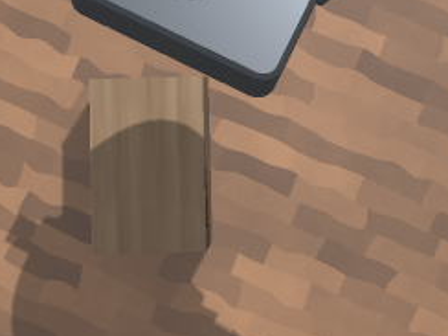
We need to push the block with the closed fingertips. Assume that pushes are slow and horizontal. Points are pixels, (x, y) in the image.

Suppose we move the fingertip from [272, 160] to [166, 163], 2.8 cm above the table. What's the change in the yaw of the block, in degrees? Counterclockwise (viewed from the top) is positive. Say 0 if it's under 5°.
0
